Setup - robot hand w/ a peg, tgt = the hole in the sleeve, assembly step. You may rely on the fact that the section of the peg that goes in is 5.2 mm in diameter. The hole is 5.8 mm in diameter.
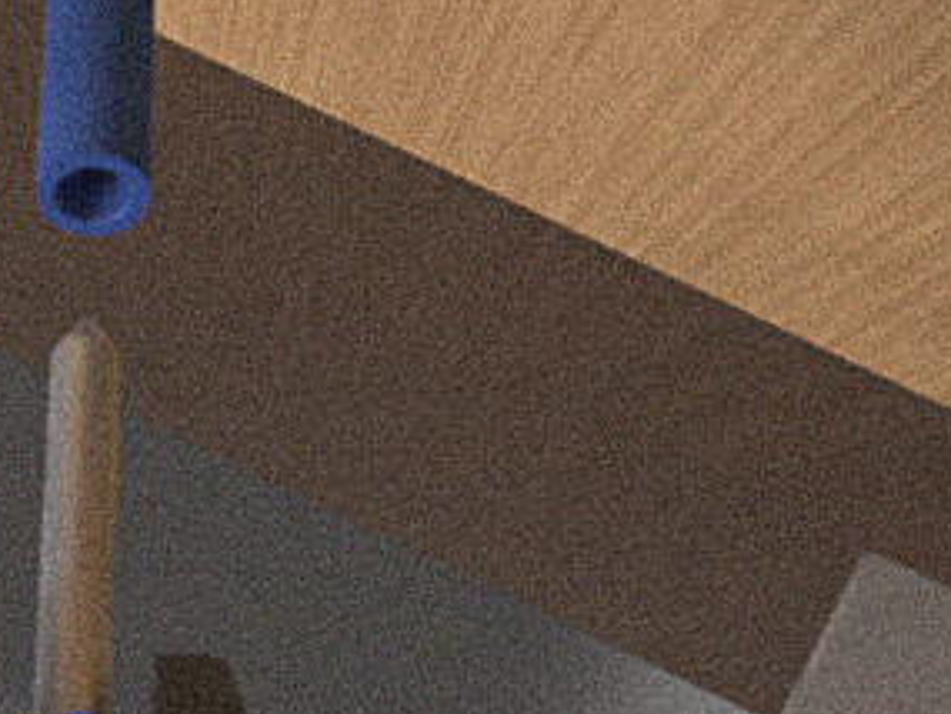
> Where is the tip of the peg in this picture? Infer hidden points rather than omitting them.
(87, 323)
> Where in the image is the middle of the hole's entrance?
(93, 196)
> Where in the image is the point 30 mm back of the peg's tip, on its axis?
(72, 692)
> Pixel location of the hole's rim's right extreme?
(130, 197)
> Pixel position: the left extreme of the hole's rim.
(55, 195)
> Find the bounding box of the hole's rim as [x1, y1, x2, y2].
[55, 169, 130, 222]
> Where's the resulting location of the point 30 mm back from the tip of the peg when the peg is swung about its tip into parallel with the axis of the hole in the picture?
(72, 692)
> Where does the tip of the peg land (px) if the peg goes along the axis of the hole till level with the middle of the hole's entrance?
(93, 195)
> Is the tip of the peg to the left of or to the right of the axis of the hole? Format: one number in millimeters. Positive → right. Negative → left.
0
